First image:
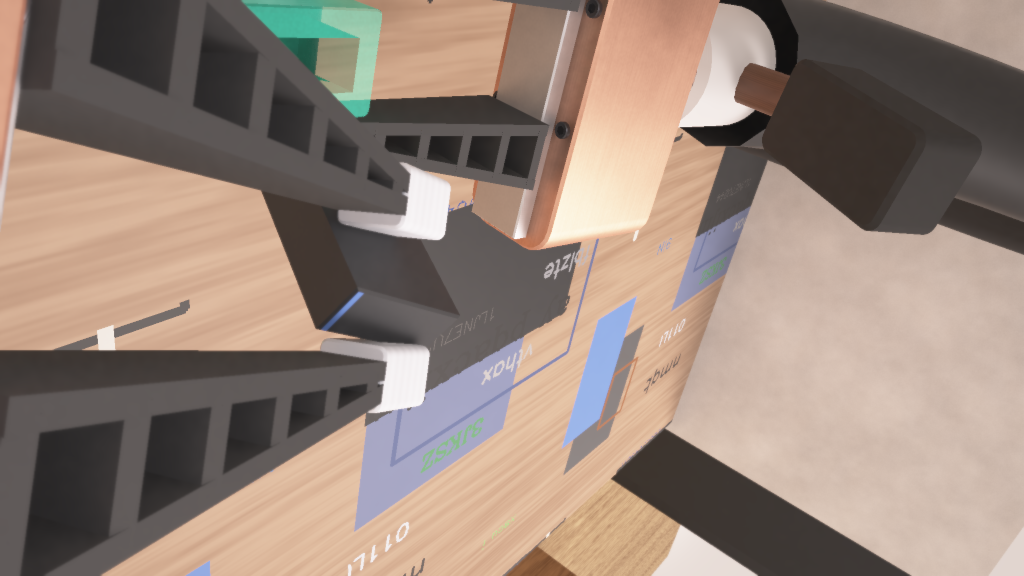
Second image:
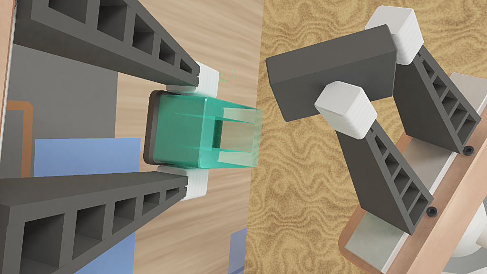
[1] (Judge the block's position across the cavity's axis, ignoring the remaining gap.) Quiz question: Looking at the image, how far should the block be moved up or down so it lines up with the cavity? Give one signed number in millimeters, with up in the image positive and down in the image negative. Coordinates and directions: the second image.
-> -16.5 mm

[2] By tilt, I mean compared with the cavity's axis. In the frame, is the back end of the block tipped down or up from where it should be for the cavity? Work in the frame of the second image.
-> up

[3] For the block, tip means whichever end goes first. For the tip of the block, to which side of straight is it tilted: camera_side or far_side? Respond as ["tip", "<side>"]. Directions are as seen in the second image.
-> ["tip", "camera_side"]

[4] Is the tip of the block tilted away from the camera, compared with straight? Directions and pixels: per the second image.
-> No

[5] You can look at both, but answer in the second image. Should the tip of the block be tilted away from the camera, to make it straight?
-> Yes

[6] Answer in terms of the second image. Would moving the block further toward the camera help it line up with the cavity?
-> Yes
